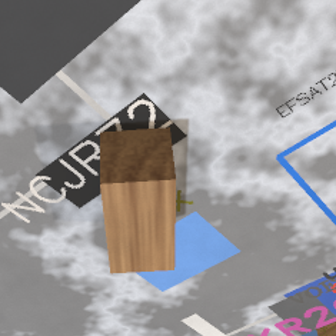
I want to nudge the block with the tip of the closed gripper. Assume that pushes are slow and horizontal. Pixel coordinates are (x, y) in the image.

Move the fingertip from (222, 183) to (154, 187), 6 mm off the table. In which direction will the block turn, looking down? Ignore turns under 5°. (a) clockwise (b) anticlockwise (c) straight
c

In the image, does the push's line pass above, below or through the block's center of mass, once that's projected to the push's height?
Through it

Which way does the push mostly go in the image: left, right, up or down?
left
